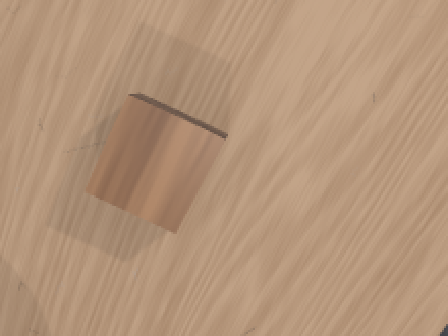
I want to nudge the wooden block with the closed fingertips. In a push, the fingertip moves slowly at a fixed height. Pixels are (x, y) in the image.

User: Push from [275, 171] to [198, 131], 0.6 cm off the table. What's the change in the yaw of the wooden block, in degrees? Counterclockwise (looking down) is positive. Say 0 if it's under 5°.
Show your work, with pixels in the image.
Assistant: In the image, it goes mostly left.
The center of mass is at [157, 161].
The push's line passes above the center of mass.
Pushing left, above the center of mass, turns it counterclockwise.
Answer: 29
